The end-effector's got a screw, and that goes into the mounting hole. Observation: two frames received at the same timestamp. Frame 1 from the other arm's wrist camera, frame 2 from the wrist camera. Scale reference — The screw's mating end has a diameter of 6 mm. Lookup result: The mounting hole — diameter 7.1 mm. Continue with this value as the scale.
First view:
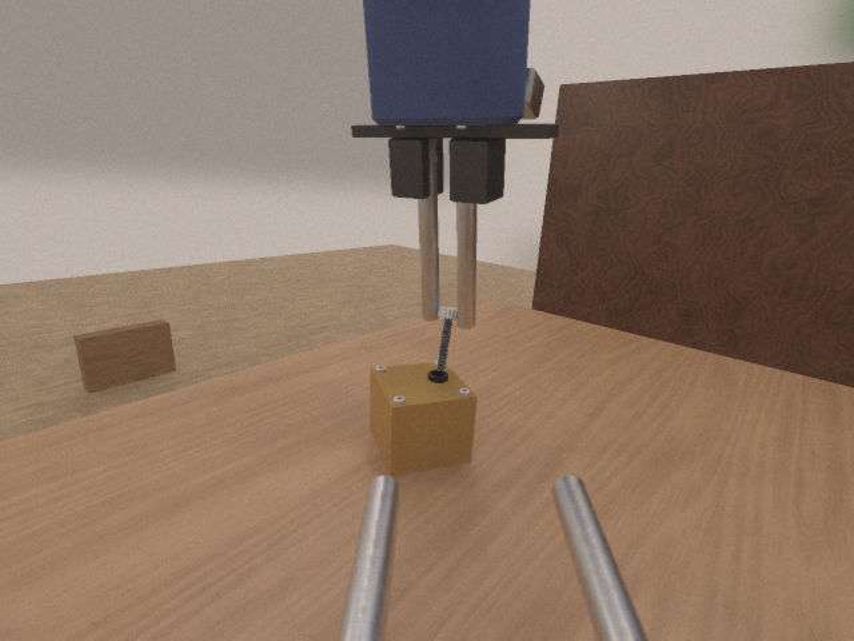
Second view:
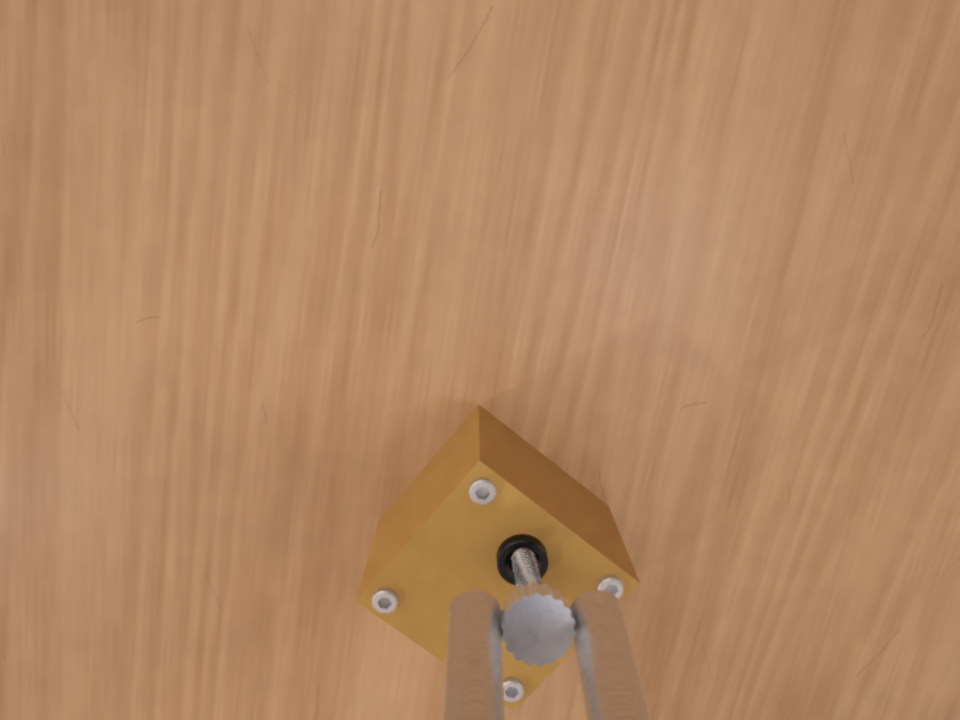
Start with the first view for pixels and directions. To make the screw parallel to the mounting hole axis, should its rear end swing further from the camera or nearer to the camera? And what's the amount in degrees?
nearer, 9°

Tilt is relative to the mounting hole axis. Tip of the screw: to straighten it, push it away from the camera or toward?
Away

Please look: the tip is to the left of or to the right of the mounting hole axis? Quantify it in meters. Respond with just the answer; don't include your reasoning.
right, 0.001 m

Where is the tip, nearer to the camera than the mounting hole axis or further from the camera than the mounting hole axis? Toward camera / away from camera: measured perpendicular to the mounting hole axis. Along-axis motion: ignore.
further

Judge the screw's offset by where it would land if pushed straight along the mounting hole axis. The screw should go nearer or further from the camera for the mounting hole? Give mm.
Nearer, 2 mm.

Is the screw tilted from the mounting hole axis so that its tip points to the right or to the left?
left
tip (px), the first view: (440,369)
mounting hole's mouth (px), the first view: (438,373)
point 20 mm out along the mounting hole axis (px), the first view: (440,343)
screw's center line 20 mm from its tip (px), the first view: (445,338)
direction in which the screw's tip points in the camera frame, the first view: [-0.15, 0.98, 0.15]
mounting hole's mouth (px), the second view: (522,564)
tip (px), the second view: (523,559)
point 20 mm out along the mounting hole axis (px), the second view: (528,612)
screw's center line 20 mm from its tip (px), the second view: (530,591)
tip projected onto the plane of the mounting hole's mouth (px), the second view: (523,555)
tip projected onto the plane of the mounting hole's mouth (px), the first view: (440,372)

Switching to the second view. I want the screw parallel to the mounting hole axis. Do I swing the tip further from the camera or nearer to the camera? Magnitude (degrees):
nearer, 11°

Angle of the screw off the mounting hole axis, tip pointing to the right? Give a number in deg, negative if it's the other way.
-2

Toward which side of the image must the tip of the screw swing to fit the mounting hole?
Right
